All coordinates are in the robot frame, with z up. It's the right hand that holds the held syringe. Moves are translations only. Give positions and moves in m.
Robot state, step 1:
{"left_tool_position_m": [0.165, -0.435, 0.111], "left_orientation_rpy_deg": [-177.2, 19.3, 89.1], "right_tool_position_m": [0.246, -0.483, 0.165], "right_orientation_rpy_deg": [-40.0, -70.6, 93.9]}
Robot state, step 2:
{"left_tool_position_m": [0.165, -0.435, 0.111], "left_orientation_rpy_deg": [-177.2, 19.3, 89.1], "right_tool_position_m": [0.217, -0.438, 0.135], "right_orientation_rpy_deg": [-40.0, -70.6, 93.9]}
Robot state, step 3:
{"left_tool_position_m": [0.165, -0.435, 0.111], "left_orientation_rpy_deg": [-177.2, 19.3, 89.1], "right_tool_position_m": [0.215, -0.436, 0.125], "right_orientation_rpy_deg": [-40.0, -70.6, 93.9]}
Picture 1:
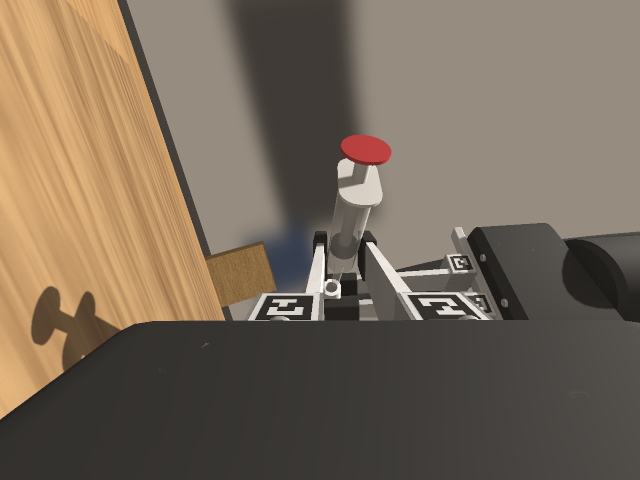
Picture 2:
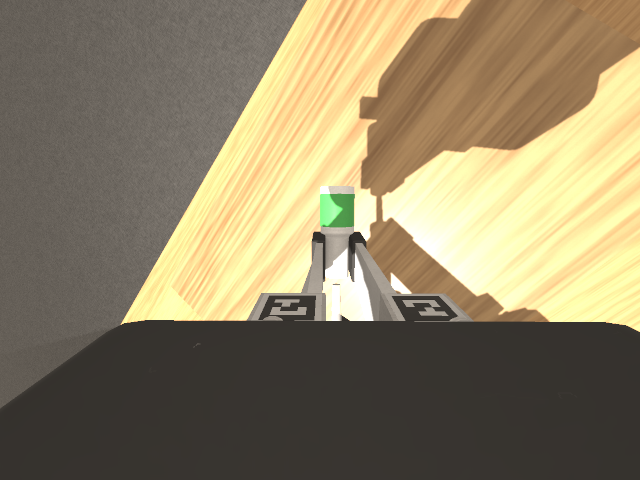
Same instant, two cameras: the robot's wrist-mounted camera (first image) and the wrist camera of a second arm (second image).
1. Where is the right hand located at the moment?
[0.215, -0.436, 0.125]
